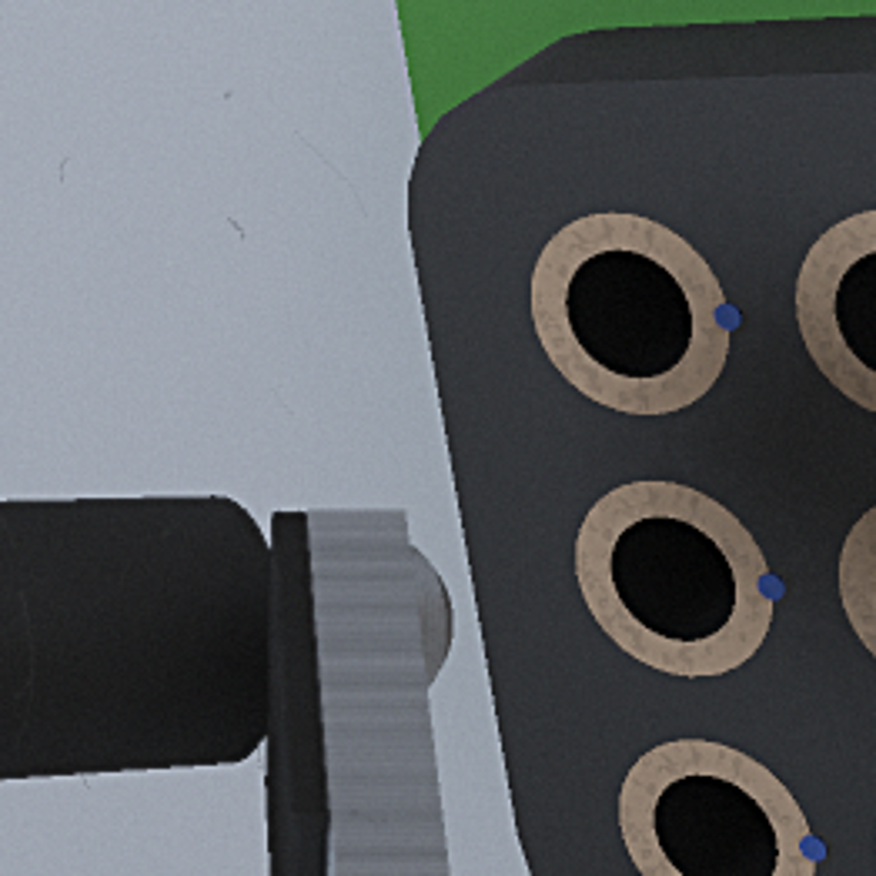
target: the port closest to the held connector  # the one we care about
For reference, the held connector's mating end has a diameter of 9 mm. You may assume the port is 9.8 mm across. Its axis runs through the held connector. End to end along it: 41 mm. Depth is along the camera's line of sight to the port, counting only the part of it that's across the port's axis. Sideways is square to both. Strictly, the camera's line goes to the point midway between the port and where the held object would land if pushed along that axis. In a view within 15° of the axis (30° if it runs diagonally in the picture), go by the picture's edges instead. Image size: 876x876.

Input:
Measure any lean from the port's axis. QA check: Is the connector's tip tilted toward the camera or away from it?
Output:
The tip is tilted 12.8° toward the camera.

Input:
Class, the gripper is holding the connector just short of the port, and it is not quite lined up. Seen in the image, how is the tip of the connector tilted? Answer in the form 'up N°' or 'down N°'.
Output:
down 32.1°

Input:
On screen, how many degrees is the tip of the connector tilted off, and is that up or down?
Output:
32.1°, down

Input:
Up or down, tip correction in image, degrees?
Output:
Up 32.1°

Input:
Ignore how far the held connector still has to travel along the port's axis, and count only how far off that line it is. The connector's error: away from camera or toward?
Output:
Toward the camera.

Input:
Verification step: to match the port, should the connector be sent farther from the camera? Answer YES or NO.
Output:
YES

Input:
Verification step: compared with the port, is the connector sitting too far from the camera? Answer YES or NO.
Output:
NO

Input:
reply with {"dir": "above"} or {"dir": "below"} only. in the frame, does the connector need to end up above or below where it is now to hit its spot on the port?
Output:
{"dir": "above"}
